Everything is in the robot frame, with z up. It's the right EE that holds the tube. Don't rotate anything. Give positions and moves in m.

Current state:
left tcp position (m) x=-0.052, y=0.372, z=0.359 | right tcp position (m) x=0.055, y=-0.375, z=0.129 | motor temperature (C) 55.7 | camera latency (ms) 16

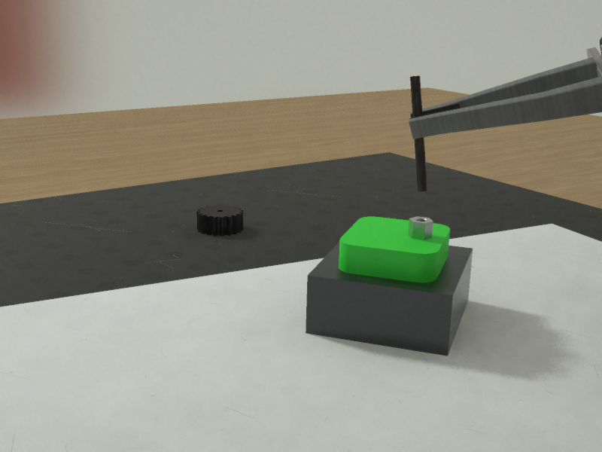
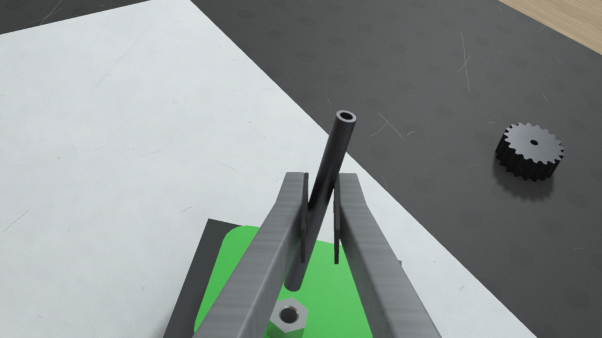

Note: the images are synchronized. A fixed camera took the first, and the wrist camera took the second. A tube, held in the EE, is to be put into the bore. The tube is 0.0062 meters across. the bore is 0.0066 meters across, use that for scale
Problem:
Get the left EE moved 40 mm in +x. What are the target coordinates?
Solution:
x=-0.012, y=0.372, z=0.359
